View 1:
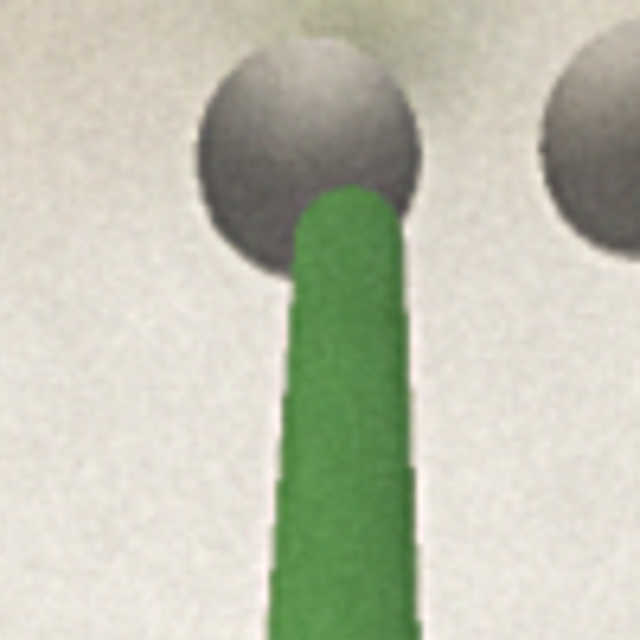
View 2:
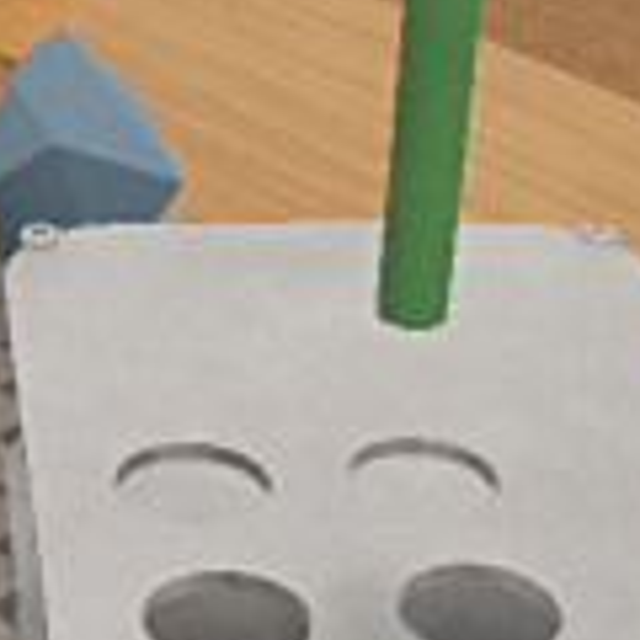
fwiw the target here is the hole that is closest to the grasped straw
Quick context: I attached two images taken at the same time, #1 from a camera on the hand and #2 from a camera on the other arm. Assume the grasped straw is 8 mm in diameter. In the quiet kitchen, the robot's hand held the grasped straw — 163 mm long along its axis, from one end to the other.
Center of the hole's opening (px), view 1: (308, 162)
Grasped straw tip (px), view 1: (349, 246)
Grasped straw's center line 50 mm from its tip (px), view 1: (345, 475)
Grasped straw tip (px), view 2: (411, 313)
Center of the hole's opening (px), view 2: (423, 476)
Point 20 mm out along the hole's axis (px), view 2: (442, 321)
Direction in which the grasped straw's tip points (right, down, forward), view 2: [-0.01, 0.81, 0.59]
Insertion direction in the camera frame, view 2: [-0.02, 0.81, 0.59]
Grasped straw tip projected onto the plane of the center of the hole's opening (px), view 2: (393, 471)
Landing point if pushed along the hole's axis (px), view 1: (351, 176)
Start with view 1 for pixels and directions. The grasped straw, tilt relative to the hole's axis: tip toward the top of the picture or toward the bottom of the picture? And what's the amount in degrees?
0 deg
